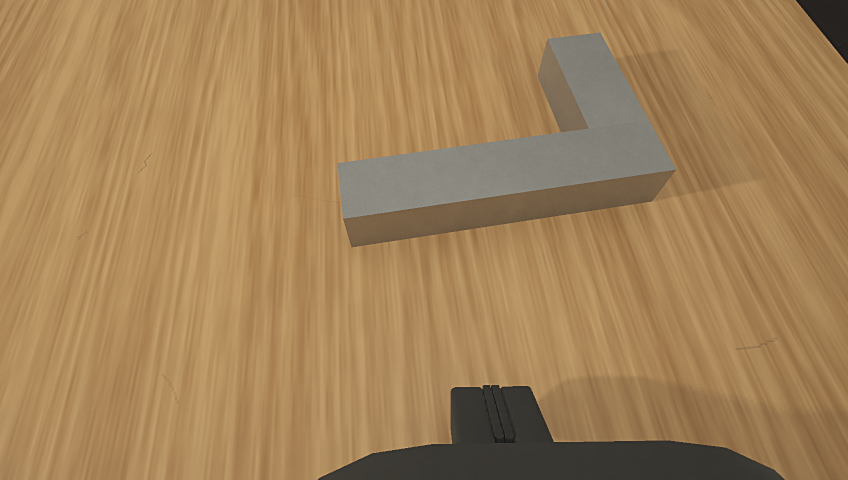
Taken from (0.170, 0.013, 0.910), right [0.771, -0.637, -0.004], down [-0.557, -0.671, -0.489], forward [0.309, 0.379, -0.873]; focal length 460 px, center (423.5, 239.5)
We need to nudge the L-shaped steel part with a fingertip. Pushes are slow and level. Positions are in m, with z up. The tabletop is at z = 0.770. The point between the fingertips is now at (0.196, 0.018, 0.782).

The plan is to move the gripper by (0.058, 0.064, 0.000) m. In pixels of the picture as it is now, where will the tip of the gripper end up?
(484, 153)

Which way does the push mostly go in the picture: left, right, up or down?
up

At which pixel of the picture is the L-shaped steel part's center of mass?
(530, 154)

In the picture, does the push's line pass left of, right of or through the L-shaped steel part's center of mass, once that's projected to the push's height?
Left of it

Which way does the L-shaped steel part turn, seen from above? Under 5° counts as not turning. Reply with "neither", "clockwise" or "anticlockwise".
clockwise

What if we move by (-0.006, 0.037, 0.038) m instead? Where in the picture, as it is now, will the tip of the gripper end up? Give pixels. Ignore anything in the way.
(376, 258)

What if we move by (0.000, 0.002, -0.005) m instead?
(483, 404)
